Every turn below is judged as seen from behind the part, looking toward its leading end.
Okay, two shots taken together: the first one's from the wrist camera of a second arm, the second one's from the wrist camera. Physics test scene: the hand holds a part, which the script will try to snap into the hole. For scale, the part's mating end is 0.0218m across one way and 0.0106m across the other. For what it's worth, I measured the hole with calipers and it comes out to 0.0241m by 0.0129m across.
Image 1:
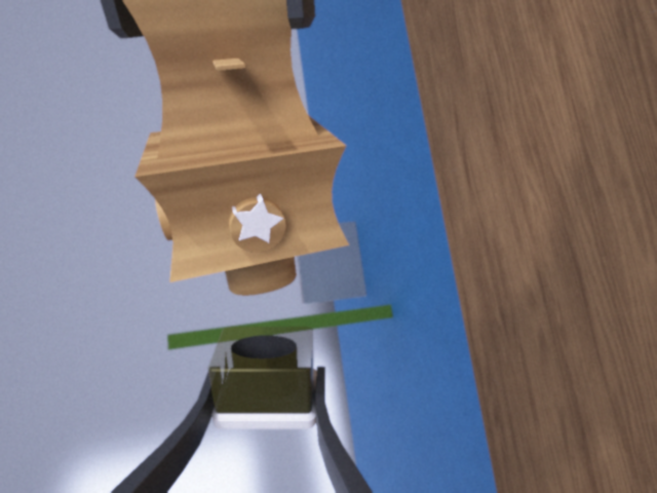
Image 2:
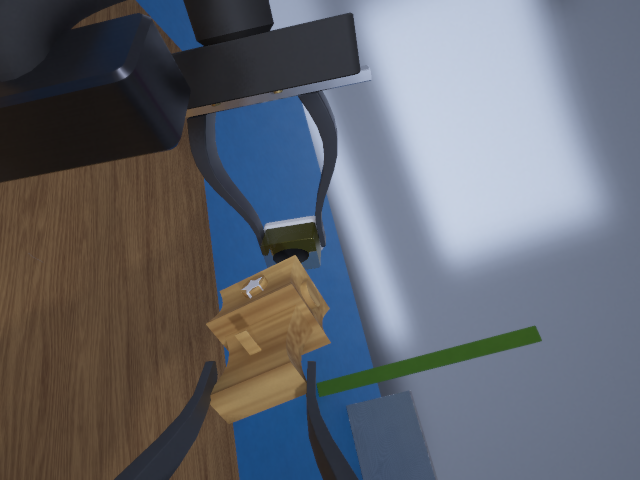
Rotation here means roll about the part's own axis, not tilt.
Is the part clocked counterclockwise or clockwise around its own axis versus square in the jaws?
counterclockwise
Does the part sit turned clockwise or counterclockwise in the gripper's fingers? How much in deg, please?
counterclockwise, 28°
